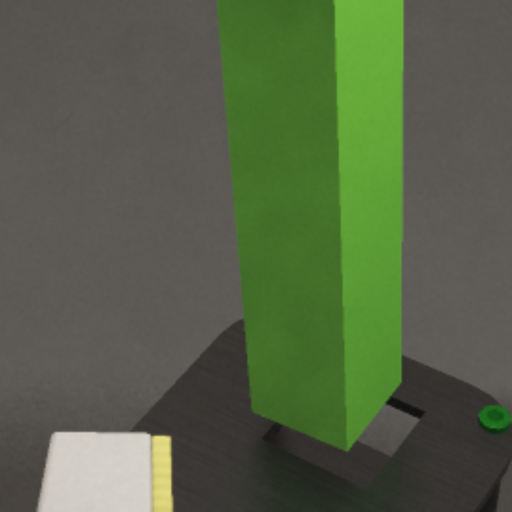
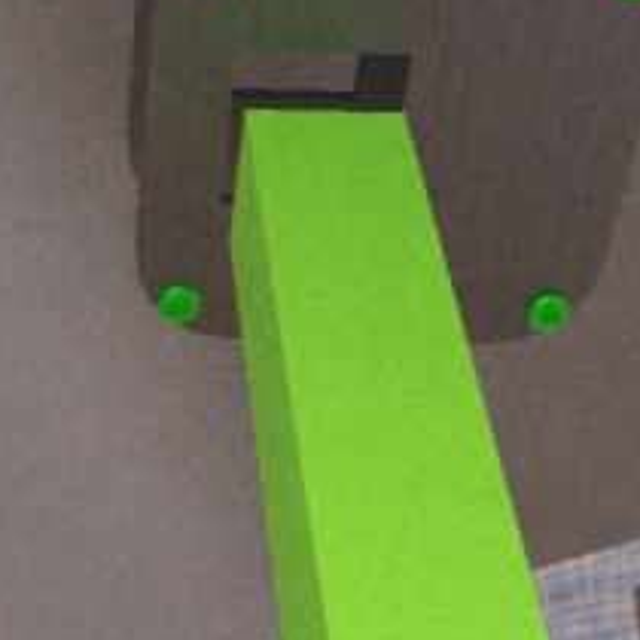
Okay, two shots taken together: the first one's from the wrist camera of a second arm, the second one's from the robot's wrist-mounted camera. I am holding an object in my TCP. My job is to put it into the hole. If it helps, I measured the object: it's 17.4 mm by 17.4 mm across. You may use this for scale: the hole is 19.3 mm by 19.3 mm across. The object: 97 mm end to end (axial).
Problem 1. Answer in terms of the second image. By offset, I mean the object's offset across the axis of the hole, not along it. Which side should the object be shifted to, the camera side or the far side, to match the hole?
The camera side, 3.2 mm.
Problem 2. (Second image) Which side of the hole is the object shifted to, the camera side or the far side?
The far side, 3.2 mm.
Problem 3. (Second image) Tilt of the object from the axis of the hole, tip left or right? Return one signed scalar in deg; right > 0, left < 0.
1
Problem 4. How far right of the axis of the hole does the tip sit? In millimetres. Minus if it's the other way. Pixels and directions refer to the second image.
-1.1
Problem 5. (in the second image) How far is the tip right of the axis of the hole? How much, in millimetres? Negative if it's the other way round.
-1.1
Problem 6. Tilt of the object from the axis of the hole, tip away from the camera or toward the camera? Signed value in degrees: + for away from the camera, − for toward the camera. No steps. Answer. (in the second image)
-3
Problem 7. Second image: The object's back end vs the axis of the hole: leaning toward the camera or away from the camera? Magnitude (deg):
Away, 3°
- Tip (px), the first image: (326, 396)
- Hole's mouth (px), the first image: (343, 425)
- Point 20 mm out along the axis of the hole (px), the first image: (348, 337)
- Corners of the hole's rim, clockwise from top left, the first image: (322, 366), (425, 411), (366, 489), (261, 438)
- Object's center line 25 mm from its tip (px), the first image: (322, 279)
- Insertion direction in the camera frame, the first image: [0.05, 0.73, 0.68]
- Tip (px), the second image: (314, 179)
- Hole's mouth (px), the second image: (313, 131)
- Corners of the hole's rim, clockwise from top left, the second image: (236, 50), (412, 54), (385, 208), (220, 204)
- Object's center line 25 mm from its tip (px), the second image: (341, 317)
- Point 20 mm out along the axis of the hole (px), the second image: (335, 225)
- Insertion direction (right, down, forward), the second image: [-0.01, -0.66, 0.75]
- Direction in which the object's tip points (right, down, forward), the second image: [-0.01, -0.71, 0.71]
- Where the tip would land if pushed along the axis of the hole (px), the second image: (309, 158)
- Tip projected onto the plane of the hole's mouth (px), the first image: (326, 417)
